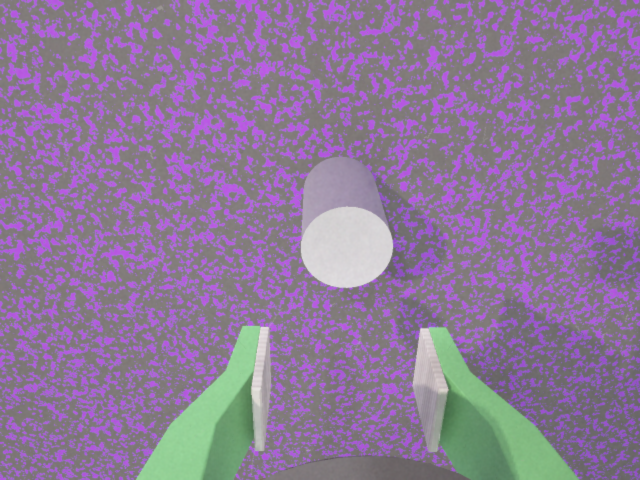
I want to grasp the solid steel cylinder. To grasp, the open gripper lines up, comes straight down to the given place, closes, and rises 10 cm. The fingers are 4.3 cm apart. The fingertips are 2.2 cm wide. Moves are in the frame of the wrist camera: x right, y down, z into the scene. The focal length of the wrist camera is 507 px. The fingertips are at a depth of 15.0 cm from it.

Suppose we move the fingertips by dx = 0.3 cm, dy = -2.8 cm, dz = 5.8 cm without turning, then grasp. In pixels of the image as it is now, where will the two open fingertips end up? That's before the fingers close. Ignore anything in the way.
[291, 254] and [396, 255]

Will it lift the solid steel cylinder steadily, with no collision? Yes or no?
Yes
